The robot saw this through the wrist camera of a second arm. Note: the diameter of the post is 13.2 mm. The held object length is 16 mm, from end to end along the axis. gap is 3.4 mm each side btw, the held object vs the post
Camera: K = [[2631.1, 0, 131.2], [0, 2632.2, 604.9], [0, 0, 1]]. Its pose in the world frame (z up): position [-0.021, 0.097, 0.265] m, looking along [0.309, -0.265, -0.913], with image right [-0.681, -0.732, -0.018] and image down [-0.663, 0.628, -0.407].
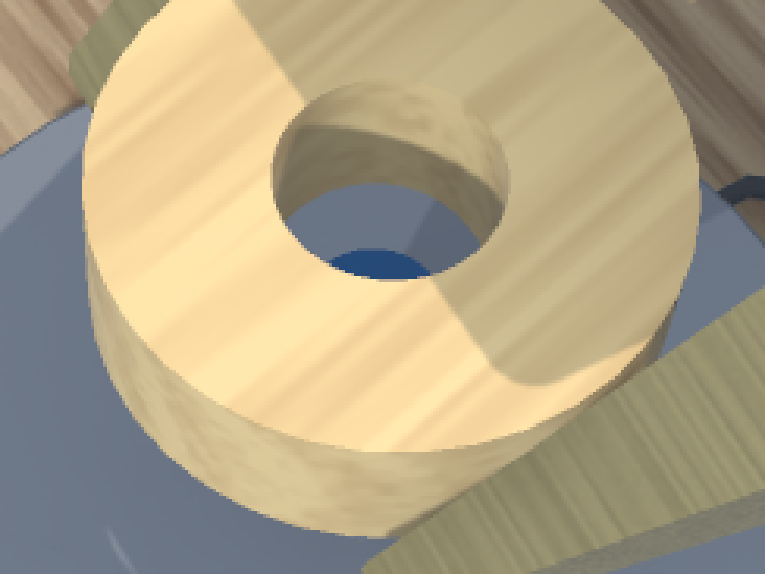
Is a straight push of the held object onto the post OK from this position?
Yes. It's lined up and straight, so guide it straight on.
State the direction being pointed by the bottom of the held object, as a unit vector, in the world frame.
[0.00, 0.00, -1.00]
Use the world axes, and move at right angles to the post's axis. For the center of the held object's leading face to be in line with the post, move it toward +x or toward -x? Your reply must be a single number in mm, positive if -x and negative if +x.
0.5
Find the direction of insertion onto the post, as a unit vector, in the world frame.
[0.00, 0.00, -1.00]
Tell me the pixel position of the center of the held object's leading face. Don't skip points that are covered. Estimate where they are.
x=377, y=278
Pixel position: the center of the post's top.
x=374, y=310
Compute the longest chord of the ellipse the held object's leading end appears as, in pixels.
579 px
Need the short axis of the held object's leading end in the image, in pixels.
495 px
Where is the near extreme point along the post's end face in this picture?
x=366, y=373
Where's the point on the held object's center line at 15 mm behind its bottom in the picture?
x=388, y=186
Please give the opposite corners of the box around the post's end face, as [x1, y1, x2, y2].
[302, 249, 446, 373]
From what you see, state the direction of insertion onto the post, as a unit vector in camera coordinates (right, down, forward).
[0.02, 0.41, 0.91]
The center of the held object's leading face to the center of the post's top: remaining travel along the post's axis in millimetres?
4.5 mm
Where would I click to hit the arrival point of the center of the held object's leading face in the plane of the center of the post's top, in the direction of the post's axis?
x=373, y=304
